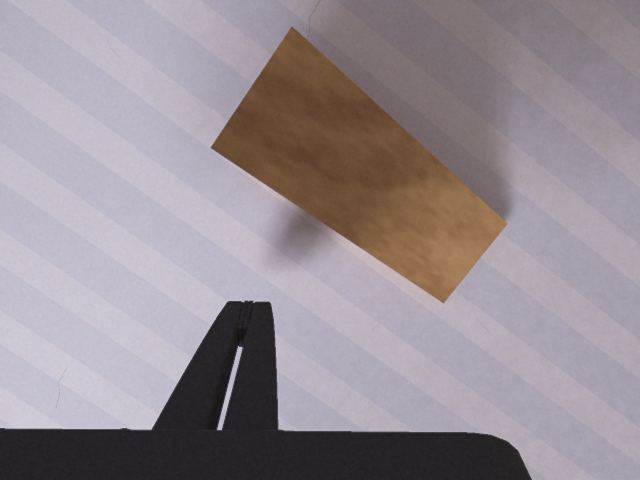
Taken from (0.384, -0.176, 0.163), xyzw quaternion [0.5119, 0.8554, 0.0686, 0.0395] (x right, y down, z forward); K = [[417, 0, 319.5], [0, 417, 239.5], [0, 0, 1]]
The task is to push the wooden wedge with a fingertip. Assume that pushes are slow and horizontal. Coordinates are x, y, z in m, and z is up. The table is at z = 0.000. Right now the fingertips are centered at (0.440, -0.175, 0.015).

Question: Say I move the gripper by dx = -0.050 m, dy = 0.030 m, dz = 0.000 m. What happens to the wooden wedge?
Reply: It slides, and turns counterclockwise by about 20° (seen from above).

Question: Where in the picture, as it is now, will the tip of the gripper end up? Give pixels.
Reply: (386, 231)

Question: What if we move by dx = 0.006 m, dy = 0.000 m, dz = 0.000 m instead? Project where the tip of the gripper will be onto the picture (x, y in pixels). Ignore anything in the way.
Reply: (242, 324)
